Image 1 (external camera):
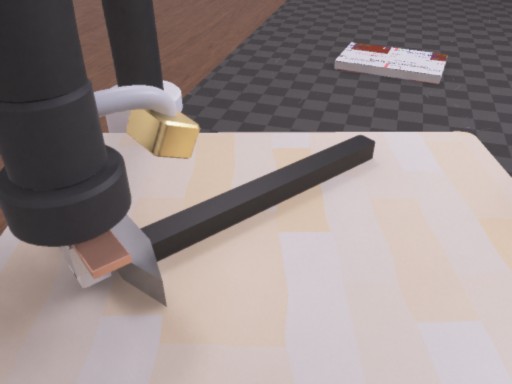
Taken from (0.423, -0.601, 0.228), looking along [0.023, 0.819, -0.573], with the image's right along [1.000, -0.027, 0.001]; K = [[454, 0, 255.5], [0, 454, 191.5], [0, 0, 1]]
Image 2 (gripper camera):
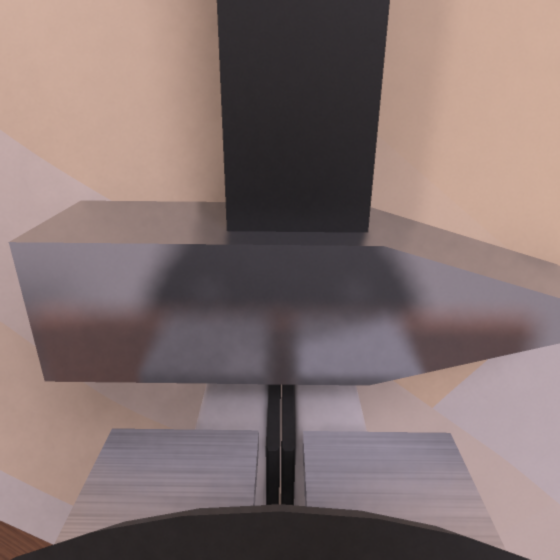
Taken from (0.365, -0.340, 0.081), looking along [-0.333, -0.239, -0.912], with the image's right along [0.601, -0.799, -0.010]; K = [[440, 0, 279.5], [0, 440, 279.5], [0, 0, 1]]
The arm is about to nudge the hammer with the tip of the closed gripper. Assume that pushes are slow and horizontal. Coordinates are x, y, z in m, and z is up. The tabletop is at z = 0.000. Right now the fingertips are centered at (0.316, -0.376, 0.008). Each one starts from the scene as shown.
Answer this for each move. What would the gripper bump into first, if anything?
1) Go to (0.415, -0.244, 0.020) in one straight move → The hammer
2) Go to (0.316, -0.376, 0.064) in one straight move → Nothing
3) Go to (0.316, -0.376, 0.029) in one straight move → Nothing
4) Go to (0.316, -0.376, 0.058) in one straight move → Nothing
